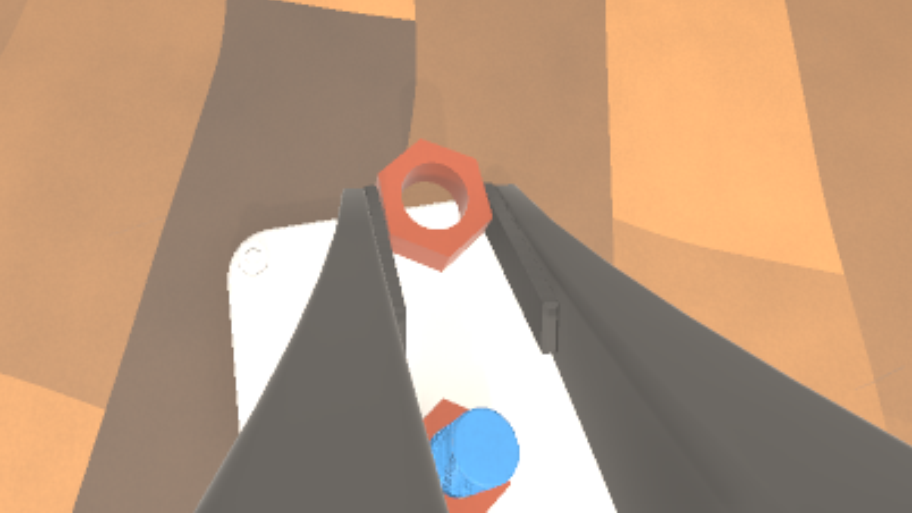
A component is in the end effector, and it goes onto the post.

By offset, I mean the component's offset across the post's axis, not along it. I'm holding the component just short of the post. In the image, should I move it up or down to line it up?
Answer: down
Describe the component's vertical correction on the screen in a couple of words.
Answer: Move it down
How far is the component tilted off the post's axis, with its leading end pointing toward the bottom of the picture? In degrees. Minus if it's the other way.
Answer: 0.0
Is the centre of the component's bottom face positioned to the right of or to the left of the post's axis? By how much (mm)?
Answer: 6.6 mm left
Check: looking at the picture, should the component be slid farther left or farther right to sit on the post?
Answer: Farther right
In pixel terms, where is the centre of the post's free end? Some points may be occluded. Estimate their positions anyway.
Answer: [485, 446]
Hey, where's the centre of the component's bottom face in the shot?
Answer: [427, 213]
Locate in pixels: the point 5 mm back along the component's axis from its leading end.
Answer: [431, 202]
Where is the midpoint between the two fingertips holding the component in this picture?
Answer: [427, 202]
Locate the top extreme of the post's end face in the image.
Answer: [481, 407]
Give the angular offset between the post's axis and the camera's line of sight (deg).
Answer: 12.2
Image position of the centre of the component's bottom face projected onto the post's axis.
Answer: [492, 442]
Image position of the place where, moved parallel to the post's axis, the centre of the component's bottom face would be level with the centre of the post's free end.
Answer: [423, 222]
